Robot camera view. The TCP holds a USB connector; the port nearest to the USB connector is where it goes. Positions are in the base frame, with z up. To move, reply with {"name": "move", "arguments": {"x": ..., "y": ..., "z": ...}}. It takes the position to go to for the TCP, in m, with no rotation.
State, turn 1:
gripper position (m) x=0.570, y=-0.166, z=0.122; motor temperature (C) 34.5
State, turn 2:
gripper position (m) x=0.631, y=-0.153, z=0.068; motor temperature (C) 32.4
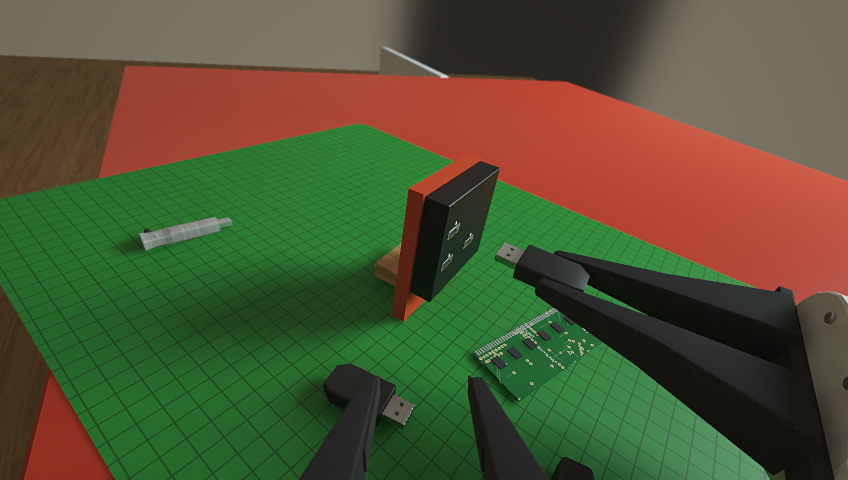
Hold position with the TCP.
{"name": "move", "arguments": {"x": 0.631, "y": -0.153, "z": 0.068}}
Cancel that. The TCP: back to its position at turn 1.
{"name": "move", "arguments": {"x": 0.570, "y": -0.166, "z": 0.122}}
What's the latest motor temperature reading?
32.4 C
